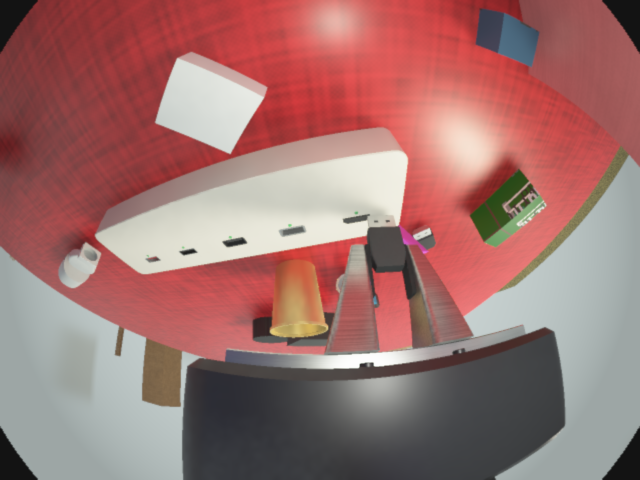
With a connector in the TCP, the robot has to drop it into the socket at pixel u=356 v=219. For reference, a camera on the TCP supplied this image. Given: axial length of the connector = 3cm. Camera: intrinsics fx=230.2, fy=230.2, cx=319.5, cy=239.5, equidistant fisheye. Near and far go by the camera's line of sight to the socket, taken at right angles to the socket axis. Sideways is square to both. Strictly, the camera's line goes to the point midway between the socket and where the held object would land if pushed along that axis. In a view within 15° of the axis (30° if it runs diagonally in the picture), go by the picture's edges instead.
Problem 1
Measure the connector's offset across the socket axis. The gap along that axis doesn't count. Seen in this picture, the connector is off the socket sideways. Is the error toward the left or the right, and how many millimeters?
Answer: Toward the right, 12.1 mm
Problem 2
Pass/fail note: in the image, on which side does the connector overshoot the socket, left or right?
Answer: Right
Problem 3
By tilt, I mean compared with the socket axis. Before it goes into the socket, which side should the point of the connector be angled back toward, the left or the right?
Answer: It should be angled back toward the left.
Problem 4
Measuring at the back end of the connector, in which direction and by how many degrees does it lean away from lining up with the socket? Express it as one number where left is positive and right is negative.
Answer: +5.5°
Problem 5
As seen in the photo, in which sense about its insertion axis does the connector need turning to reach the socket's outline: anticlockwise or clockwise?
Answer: anticlockwise
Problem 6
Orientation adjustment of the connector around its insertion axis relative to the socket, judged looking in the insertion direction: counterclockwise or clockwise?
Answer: counterclockwise
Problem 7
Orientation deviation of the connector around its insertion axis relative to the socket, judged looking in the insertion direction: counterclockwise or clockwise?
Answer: clockwise
